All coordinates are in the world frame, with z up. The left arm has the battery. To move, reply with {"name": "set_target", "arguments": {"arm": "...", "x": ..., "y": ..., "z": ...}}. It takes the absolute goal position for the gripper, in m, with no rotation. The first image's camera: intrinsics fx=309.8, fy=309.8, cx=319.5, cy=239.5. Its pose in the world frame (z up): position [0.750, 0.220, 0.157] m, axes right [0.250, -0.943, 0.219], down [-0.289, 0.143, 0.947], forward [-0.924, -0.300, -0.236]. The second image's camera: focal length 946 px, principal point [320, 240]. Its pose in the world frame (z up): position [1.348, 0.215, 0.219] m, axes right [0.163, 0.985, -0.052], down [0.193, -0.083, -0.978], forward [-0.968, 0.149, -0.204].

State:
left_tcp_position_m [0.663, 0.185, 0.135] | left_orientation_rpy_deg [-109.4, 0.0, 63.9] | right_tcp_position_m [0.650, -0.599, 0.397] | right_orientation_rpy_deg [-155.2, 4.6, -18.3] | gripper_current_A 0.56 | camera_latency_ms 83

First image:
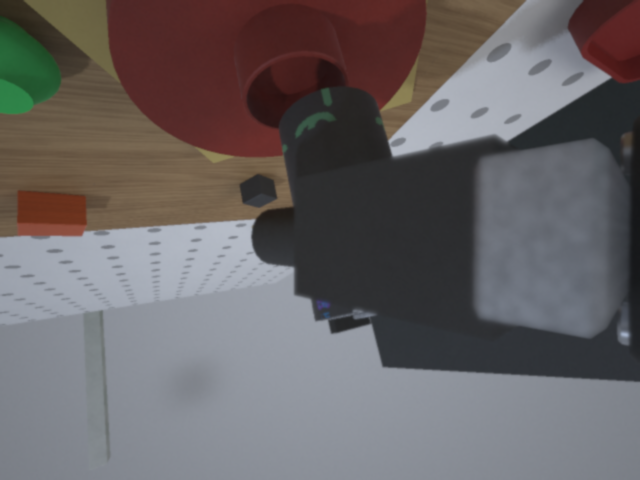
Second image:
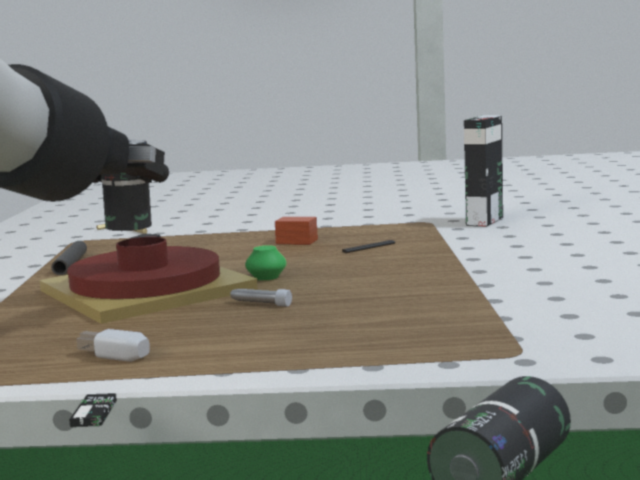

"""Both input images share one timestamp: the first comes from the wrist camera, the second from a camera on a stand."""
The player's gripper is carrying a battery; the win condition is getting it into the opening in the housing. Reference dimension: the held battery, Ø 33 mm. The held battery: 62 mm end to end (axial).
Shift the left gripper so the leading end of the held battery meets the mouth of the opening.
{"name": "set_target", "arguments": {"arm": "left", "x": 0.661, "y": 0.193, "z": 0.123}}
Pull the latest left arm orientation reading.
[-109.4, 0.0, 63.9]
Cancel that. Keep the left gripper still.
{"name": "set_target", "arguments": {"arm": "left", "x": 0.663, "y": 0.185, "z": 0.135}}
